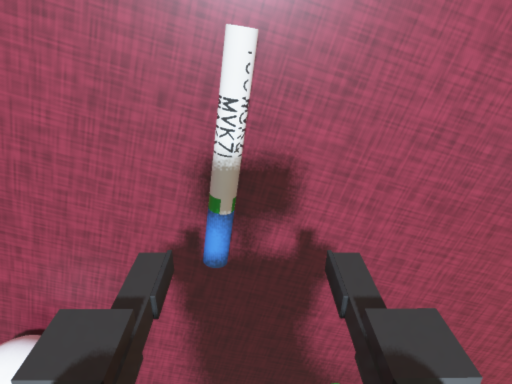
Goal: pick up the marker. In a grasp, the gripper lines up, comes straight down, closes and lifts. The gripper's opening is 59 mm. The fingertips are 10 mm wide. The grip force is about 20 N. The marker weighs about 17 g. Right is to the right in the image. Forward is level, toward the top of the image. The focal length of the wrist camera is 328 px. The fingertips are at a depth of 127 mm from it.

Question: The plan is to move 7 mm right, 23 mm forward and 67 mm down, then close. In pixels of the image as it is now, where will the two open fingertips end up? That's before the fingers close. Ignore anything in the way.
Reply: (207, 147) and (316, 148)

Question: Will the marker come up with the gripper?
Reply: No.

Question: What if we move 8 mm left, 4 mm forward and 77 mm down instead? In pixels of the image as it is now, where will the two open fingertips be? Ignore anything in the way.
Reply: (185, 173) and (285, 173)

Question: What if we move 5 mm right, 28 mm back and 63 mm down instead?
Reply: (210, 232) and (308, 232)

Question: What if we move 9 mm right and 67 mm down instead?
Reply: (215, 186) and (317, 187)

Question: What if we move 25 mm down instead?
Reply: (185, 225) and (314, 225)

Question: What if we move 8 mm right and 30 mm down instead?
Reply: (203, 219) and (328, 220)

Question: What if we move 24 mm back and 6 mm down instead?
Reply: (182, 294) and (317, 294)
